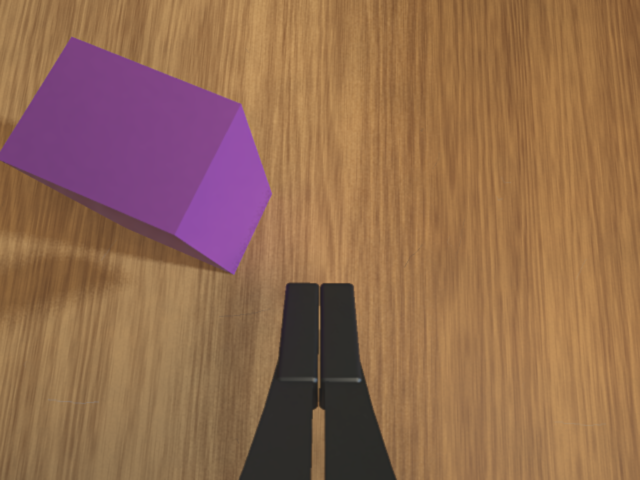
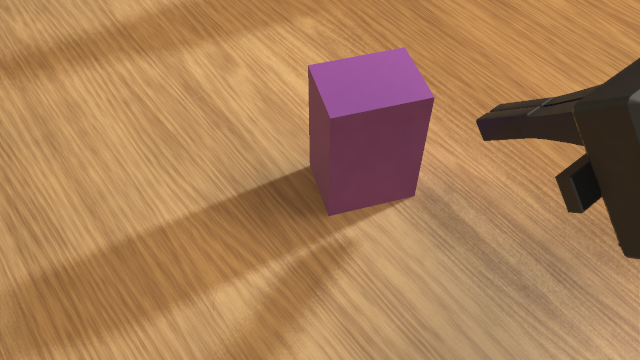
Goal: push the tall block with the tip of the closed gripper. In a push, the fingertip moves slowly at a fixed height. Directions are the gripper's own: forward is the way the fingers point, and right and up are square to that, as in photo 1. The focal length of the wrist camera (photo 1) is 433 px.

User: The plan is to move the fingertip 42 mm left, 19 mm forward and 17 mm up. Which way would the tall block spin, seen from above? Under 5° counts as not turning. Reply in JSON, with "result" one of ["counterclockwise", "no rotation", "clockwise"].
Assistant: {"result": "clockwise"}

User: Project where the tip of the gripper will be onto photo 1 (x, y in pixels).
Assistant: [176, 208]

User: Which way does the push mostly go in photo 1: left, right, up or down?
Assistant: left

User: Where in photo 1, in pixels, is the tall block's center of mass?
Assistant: [169, 180]

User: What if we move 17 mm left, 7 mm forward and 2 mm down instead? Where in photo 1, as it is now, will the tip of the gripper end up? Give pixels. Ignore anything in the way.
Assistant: [263, 285]

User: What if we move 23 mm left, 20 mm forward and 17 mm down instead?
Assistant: [250, 293]

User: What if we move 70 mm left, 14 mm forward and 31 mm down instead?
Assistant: [118, 334]

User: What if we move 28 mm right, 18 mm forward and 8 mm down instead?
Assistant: [405, 277]

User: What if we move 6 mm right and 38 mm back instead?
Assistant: [346, 423]

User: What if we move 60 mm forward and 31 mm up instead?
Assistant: [321, 115]

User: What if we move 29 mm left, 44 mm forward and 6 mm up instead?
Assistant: [237, 199]
